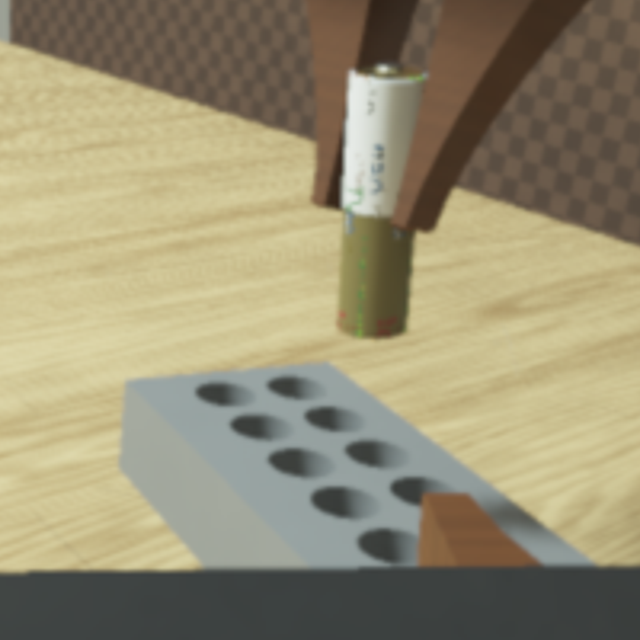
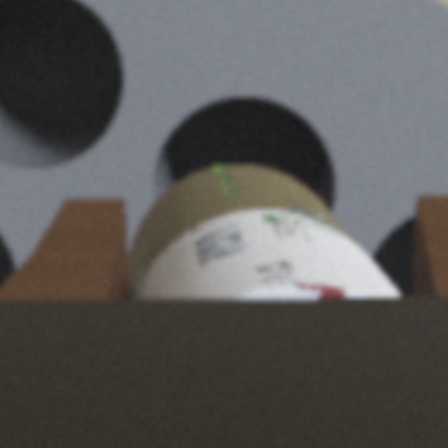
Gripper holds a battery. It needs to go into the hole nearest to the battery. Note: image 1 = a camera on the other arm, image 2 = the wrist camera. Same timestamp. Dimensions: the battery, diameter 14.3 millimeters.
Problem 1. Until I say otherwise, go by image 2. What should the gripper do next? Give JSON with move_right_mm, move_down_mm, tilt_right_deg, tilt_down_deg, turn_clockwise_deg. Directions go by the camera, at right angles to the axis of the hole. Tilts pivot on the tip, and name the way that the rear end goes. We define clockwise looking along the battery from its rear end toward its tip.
{"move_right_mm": 0.0, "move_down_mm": 0.7, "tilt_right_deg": -4, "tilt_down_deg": 3, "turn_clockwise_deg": 0}
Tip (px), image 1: (371, 328)
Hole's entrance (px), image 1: (345, 502)
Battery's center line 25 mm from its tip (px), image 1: (380, 206)
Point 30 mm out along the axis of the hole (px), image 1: (366, 373)
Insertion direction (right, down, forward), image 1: [-0.08, 0.88, 0.48]
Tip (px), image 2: (237, 274)
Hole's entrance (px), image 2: (244, 187)
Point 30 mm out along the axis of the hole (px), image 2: (239, 256)
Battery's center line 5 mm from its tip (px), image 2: (241, 287)
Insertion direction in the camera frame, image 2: [0.01, -0.19, 0.98]
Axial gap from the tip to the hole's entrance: 39.8 mm
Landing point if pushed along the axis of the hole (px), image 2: (244, 178)
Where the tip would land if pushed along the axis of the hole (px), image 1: (343, 503)
